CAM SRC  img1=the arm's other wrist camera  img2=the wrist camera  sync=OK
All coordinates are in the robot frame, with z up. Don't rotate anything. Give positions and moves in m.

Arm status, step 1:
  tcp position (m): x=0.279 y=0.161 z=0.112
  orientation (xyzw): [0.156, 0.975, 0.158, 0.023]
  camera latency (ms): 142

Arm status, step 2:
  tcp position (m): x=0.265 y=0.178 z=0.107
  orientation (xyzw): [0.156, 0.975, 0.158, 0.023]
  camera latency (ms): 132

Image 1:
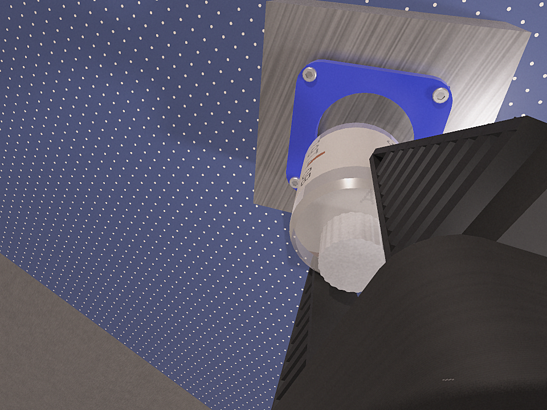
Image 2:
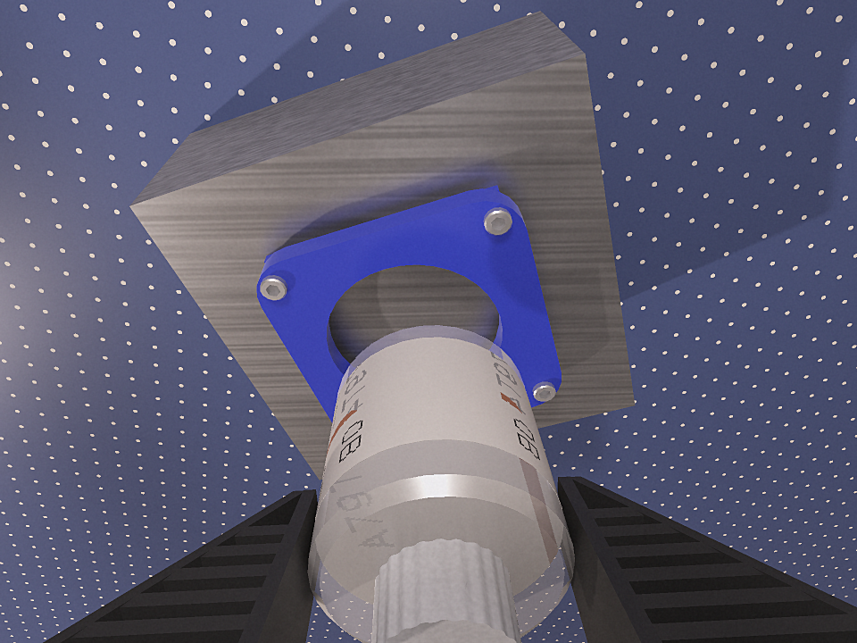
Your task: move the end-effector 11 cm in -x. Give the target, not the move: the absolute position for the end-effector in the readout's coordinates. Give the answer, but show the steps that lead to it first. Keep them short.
Now at x=0.265 y=0.178 z=0.107
Move by x=-0.110 y=0.000 z=0.000
x: 0.265 - 0.110 = 0.155
y: 0.178 + 0.000 = 0.178
z: 0.107 + 0.000 = 0.107
So: x=0.155 y=0.178 z=0.107
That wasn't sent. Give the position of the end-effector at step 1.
x=0.279 y=0.161 z=0.112
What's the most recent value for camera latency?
132 ms
